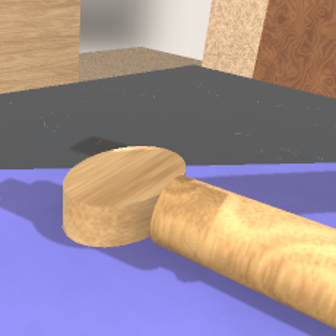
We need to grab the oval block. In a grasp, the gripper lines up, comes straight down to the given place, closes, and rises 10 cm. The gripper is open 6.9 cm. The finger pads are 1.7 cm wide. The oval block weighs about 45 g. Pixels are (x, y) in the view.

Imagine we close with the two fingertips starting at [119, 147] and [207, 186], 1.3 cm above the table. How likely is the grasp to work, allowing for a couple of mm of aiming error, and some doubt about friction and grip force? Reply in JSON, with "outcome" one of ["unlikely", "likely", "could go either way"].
{"outcome": "could go either way"}
